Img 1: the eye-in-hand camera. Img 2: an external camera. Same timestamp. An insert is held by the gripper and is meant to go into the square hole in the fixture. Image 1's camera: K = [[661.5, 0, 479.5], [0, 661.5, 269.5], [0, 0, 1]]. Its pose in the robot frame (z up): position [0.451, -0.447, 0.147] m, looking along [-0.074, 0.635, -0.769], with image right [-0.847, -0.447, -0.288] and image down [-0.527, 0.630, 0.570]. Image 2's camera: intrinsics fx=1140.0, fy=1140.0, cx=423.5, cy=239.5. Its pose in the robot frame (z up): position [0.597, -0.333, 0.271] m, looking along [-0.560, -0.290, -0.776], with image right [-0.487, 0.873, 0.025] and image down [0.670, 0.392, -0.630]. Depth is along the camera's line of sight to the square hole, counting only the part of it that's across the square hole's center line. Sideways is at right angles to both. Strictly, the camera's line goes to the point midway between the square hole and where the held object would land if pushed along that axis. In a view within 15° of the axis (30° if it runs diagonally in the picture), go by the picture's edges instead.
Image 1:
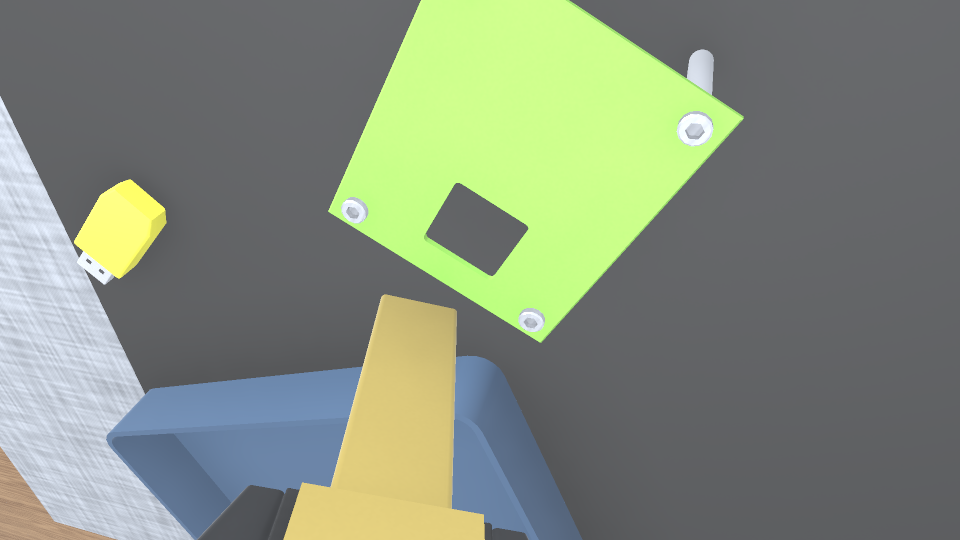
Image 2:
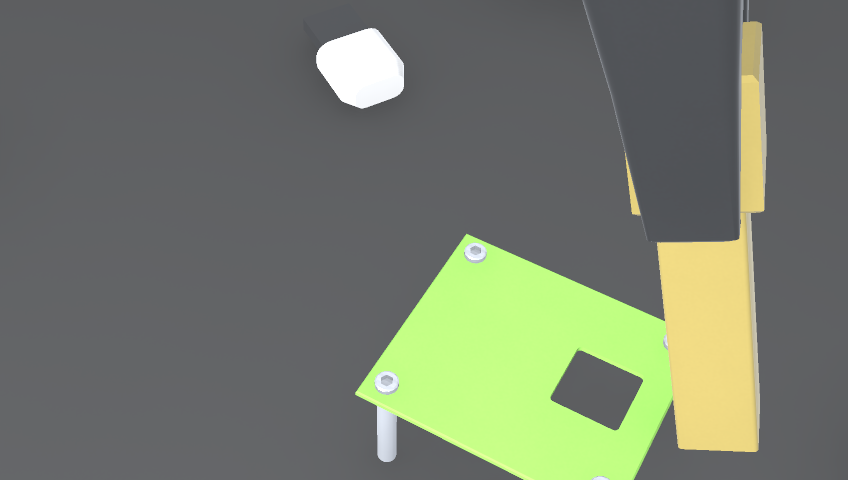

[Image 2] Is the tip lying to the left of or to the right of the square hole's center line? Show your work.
Tip at [719, 423], square hole at [597, 387]
Gap along the axis ≈ 7.1 mm
Pushed straight in, it lands at [712, 438]
Its miss has a component of 125.5 px to the right
Scale that way ≈ 4.3 px/mm
Offset = 125.5 / 4.3 = 29.2 mm
=> Right

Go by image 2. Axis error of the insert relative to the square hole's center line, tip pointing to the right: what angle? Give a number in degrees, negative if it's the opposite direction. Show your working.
Tip at [719, 423]
30 mm back along its center line: [711, 321]
If it were straight, that would be at [751, 351]
The difference has a component of 46.7 px to the left
At about 4.86 px/mm, that's 46.7 / 4.86 = 9.6 mm
Its rear end leans asin(9.6 / 30) = 19° that way, so its tip points to the right
=> 19

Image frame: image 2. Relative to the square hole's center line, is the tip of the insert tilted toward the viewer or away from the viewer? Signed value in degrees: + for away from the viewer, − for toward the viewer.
-12

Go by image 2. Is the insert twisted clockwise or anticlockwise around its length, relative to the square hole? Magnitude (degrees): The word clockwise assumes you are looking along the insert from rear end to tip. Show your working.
Across its tip, its midline runs from [680, 422] to [759, 424]
Matched to the square hole, that would run from [682, 415] to [757, 432]
So it's rolled about 16° anticlockwise
=> 16 degrees anticlockwise

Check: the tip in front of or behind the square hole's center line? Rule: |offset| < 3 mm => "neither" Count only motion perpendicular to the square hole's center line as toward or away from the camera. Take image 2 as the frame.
neither

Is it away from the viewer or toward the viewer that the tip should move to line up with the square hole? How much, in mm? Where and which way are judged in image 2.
2.2 mm away

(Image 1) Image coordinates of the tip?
[412, 334]

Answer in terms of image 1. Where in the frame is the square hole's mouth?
[474, 233]

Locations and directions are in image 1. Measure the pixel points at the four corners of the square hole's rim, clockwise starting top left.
[456, 180], [530, 227], [490, 281], [422, 238]

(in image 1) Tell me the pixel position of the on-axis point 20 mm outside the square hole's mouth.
[443, 289]

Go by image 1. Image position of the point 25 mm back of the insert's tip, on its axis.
[403, 396]

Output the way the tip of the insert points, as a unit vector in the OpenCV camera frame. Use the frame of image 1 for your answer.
[-0.02, -0.40, 0.92]

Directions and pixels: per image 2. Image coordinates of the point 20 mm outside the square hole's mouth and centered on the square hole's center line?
[610, 341]

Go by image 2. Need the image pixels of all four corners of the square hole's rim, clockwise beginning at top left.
[579, 345], [645, 376], [617, 432], [548, 399]

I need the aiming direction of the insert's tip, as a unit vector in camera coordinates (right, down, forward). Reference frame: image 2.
[0.19, 0.82, 0.53]

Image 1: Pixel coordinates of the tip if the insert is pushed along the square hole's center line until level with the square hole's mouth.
[423, 315]

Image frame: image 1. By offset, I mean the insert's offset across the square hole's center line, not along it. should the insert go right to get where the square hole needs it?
yes

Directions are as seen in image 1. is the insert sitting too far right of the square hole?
no

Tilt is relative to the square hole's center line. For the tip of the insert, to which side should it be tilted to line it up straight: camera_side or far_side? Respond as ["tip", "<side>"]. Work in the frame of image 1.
["tip", "camera_side"]

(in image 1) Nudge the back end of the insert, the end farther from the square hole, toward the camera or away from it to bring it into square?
Away from it
